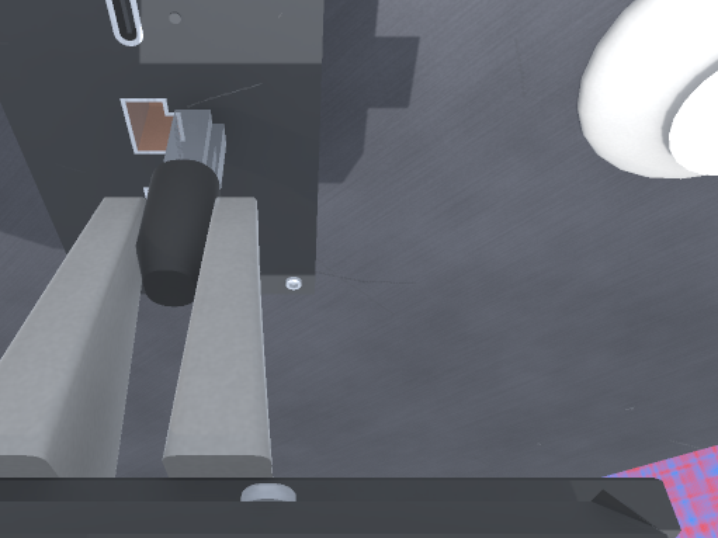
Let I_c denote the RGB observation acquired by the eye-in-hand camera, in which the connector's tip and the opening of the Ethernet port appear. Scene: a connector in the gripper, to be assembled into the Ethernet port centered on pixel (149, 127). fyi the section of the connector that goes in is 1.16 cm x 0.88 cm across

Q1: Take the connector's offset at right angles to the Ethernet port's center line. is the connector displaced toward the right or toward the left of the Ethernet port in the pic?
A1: toward the right
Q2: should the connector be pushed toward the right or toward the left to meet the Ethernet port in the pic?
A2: toward the left
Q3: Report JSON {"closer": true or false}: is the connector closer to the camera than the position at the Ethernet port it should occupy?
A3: {"closer": true}
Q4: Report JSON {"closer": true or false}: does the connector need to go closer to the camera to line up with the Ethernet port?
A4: {"closer": false}
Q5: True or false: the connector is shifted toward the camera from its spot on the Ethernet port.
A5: True
